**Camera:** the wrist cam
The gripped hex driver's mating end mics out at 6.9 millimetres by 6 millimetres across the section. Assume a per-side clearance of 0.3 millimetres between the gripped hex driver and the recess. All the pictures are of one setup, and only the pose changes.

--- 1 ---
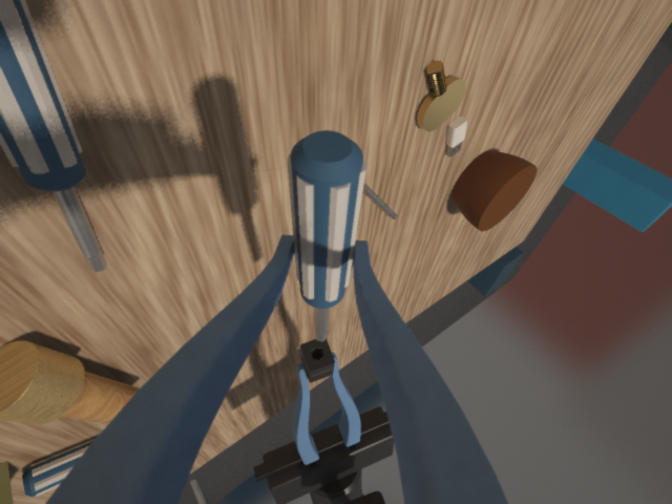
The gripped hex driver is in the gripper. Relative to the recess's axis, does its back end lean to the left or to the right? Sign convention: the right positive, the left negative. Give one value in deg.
0
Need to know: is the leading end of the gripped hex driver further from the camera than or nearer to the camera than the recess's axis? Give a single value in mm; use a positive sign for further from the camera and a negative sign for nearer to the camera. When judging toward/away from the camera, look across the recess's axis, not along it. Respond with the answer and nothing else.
-1.2
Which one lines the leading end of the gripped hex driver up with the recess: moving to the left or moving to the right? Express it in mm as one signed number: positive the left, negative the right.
1.6
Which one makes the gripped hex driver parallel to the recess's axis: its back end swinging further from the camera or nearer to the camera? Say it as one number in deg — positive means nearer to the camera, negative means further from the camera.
0

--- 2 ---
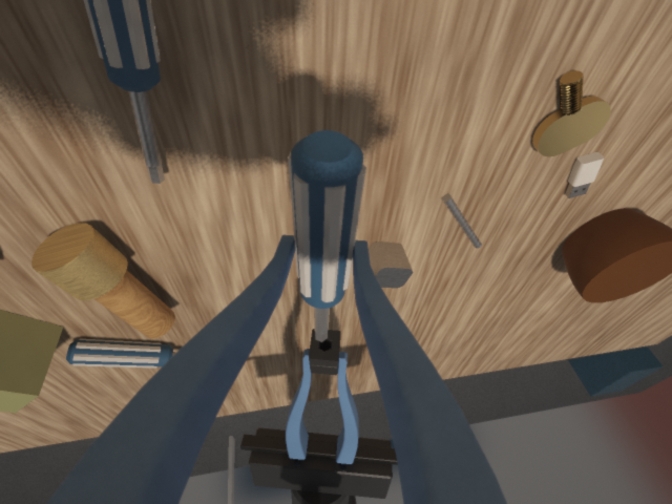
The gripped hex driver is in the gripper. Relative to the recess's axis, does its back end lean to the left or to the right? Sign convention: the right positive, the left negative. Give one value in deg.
2
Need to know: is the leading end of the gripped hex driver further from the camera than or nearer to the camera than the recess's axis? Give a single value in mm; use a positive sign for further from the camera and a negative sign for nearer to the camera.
-0.2
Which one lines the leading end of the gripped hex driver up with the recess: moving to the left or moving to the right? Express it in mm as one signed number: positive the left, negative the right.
-2.0
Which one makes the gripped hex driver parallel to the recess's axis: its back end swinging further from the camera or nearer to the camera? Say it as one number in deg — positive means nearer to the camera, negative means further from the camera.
-1

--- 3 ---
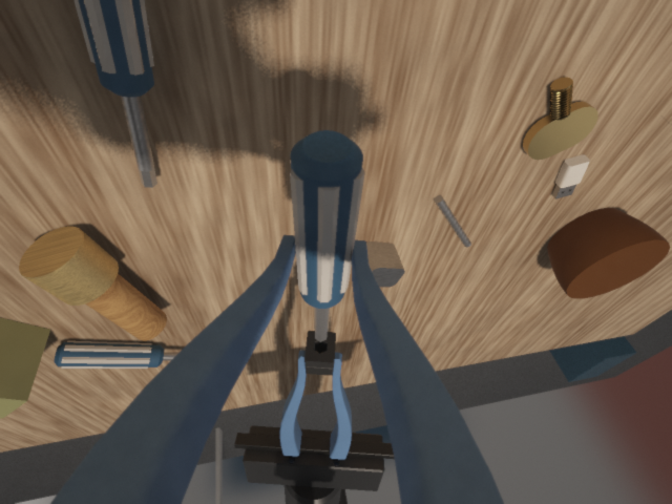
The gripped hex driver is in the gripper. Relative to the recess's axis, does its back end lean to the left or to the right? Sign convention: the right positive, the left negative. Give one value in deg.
0
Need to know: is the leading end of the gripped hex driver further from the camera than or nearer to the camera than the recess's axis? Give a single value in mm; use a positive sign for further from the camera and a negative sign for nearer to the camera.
0.0
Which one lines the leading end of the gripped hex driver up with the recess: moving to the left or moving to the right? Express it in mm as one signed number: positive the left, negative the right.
0.0
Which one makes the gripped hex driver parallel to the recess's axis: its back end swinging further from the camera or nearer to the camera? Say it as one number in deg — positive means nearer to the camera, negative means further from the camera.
0

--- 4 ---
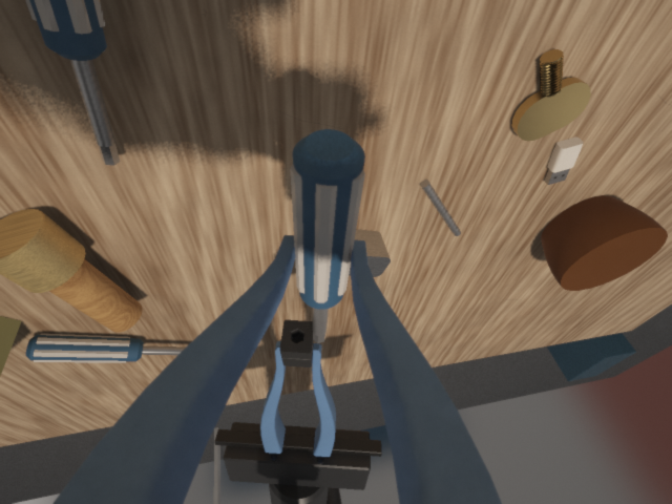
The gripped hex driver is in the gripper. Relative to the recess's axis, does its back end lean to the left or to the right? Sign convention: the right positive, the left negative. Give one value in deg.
1
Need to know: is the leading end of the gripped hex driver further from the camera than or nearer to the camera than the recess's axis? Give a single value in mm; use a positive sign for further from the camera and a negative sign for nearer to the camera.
-2.3
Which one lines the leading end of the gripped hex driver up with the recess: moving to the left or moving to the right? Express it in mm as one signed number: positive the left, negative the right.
11.0
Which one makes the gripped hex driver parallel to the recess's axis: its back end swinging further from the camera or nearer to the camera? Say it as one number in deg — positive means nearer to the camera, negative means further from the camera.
1

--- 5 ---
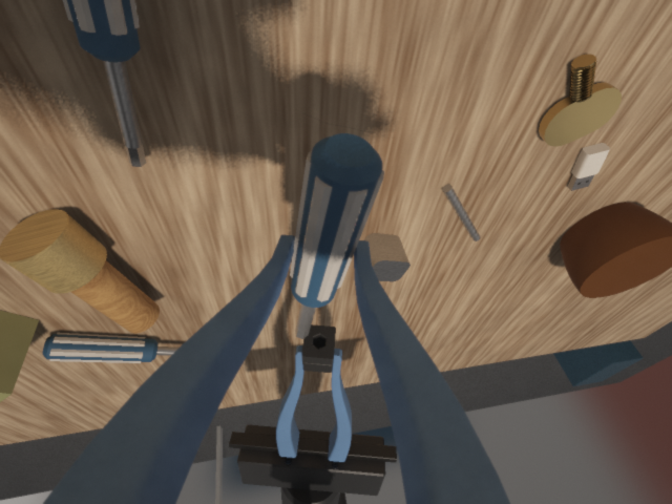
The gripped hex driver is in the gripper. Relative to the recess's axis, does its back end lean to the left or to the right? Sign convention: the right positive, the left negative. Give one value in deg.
7
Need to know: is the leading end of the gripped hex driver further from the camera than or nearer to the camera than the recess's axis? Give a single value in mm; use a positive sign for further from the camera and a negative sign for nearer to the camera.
4.2
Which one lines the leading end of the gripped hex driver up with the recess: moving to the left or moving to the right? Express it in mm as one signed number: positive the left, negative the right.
-8.9
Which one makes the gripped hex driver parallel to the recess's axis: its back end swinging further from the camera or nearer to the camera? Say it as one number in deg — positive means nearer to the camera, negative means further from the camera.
-1
